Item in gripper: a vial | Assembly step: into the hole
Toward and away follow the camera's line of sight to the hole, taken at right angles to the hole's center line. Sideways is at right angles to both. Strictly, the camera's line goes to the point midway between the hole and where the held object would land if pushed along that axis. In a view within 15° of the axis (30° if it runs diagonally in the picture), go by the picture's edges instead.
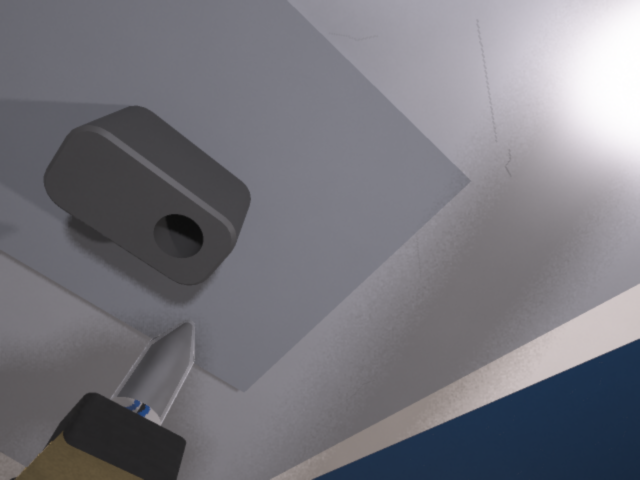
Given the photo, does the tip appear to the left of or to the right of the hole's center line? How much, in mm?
right, 13.1 mm
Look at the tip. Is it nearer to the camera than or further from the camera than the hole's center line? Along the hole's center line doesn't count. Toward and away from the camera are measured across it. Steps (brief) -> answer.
Tip at x=189, y=323, hole at x=178, y=236
Gap along the axis ≈ 26.8 mm
Pushed straight in, it lands at x=212, y=268
Its miss has a component of 14.6 px further from the camera
Scale that way ≈ 2.87 px/mm
Offset = 14.6 / 2.87 = 5.1 mm
So: further
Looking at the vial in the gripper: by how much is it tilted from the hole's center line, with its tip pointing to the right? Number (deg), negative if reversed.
6
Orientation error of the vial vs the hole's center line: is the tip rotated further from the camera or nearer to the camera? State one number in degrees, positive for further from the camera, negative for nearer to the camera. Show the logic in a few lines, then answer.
Tip at x=189, y=323
20 mm back along its center line: x=149, y=389
If it were straight, that would be at x=163, y=384
The difference has a component of 12.2 px further from the camera
At about 3.56 px/mm, that's 12.2 / 3.56 = 3.4 mm
Its back end leans asin(3.4 / 20) = 10° that way, so its tip points nearer to the camera
So: -10
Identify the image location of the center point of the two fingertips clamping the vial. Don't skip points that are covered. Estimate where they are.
x=86, y=472
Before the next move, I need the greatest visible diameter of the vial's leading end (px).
11 px
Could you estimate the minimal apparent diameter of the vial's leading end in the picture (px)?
7 px
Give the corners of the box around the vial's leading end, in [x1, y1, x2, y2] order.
[183, 319, 194, 327]
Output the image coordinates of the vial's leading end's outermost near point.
x=191, y=320
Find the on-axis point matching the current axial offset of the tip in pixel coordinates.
x=146, y=286
